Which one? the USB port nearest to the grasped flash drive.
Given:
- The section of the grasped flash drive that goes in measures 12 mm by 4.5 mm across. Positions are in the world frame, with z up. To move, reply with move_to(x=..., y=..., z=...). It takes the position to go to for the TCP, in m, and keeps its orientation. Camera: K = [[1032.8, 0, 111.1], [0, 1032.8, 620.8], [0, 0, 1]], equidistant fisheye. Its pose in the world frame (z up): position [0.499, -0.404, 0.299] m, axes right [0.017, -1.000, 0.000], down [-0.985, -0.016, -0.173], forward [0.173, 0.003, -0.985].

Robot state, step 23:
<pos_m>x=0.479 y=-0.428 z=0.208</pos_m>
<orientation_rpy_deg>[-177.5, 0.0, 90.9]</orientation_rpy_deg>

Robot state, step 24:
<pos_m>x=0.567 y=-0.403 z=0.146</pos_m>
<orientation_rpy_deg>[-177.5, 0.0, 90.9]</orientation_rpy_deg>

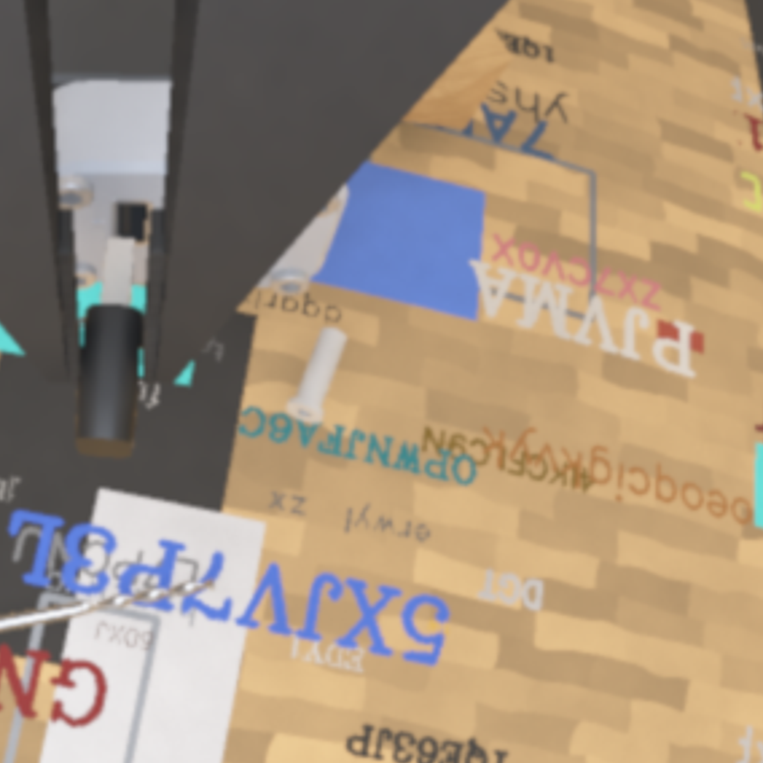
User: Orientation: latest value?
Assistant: [-177.5, 0.0, 90.9]

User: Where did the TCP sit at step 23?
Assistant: x=0.479 y=-0.428 z=0.208

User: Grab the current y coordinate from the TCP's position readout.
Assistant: -0.403
